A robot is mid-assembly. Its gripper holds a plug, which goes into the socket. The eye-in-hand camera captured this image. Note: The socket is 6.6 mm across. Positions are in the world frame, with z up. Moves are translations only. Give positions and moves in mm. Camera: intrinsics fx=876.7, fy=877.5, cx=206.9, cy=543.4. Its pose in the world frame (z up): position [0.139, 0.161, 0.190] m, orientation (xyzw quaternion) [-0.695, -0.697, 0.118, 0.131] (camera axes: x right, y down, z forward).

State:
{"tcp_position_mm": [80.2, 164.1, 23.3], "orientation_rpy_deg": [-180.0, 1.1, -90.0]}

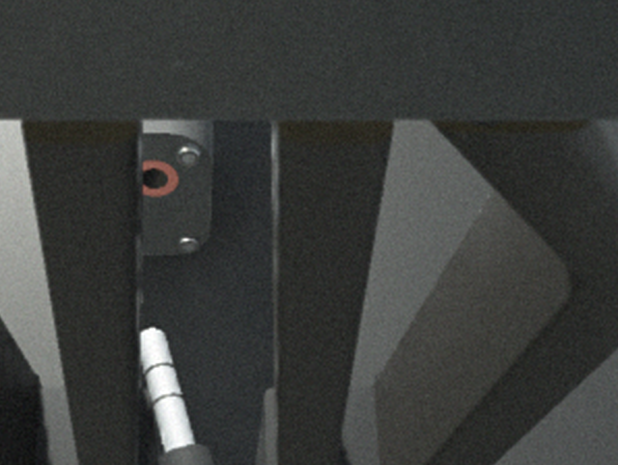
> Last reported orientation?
[-180.0, 1.1, -90.0]
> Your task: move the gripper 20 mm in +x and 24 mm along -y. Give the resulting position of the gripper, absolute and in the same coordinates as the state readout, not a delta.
[100.2, 140.1, 23.3]
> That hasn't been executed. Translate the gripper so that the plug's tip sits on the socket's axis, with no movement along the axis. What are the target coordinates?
[80.2, 164.2, 23.9]
